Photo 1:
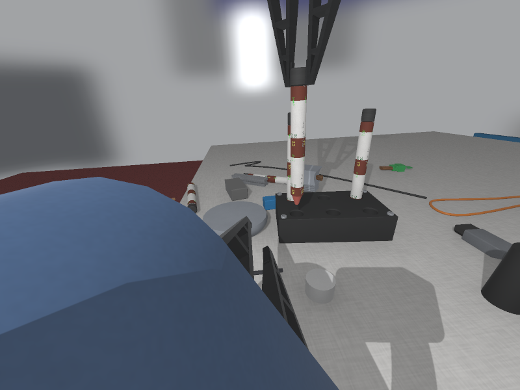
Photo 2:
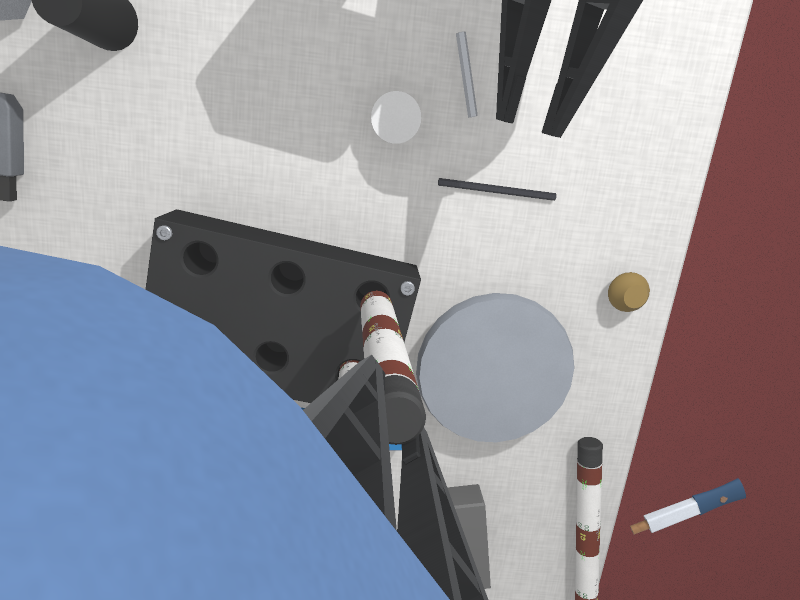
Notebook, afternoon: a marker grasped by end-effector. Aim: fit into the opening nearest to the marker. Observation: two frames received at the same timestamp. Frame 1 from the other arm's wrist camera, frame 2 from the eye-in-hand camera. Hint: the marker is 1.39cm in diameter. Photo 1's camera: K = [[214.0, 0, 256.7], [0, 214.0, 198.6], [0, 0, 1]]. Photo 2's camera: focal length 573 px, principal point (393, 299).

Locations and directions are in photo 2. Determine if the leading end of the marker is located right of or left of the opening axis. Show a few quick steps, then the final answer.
Leading end at (374, 297), opening at (371, 298)
Gap along the axis ≈ 9.4 mm
Pushed straight in, it lands at (374, 292)
Its miss has a component of 2.9 px right
Scale that way ≈ 2.07 px/mm
Offset = 2.9 / 2.07 = 1.4 mm
=> Right
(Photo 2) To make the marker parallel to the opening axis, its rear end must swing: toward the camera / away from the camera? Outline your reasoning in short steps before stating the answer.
If it were straight, the marker would be seen about 16° from end-on
It's seen about 13° from end-on
Its rear end leans 16 - 13 = 3° toward the camera, so its leading end points away from the camera
=> Away
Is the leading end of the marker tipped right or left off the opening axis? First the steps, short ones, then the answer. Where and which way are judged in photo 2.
Leading end at (374, 297)
50 mm back along its center line: (380, 326)
If it were straight, that would be at (375, 334)
The difference has a component of 5.0 px right
At about 2.61 px/mm, that's 5.0 / 2.61 = 1.9 mm
Its rear end leans asin(1.9 / 50) = 2° that way, so its leading end points left
=> Left
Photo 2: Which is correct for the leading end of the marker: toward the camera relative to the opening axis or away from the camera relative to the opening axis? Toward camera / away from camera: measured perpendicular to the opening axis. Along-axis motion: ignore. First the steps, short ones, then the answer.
Photo 2: leading end at (374, 297), opening at (371, 298)
Photo 1: leading end at (296, 207), opening at (296, 213)
Let g be the gap along the axis, d the offset away from photo 2's camera, and s the offset to the right in photo 2
s ≈ 1.4 mm
In photo 2 it looks -0.2 mm out along the axis: 0.28 g + 0.96 d - 0.01 s = -0.2
In photo 1 it looks 6.8 mm out along the axis: 0.88 g + 0.43 d - 0.18 s = 6.8
Solving: g = 9.5 mm, d = -3.0 mm
=> Toward
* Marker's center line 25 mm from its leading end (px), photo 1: (297, 186)
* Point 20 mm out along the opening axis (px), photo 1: (297, 197)
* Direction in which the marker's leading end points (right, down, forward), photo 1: [0.07, 0.88, 0.47]
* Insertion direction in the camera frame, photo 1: [0.05, 0.91, 0.41]
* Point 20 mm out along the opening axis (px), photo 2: (371, 310)
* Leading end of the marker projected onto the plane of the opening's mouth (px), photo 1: (296, 214)
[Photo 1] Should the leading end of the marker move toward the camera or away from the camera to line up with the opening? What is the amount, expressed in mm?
3.3 mm away
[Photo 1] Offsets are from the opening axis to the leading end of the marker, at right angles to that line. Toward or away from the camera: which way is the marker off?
Toward the camera
